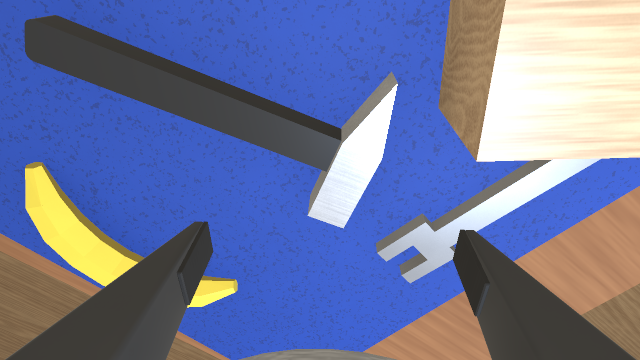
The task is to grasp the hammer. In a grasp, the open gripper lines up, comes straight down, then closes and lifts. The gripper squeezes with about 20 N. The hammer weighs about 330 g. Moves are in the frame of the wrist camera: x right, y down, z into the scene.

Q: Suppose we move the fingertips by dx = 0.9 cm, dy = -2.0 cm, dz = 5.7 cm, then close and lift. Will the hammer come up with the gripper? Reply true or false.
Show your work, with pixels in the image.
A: Open fingertips: (254, 187) and (434, 192)
Their height above the table: 1.3 cm
Way in: clear.
The fingers overlap it by 1.0 cm from their tips.
Width at the pads: 2.9 cm
Once gripped, the pads press on it head-on.
Weight: about 330 g
Center of mass: (334, 157), 2.1 cm horizontally from the middle of where it's gripped
The pads can hold that.
Answer: true
